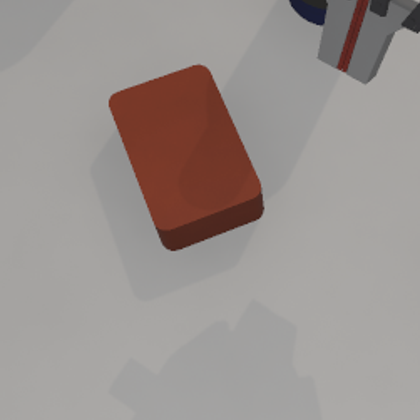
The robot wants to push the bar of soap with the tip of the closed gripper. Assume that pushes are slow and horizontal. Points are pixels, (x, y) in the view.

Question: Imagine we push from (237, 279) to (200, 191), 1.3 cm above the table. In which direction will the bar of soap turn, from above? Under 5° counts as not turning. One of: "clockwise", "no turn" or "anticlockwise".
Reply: no turn
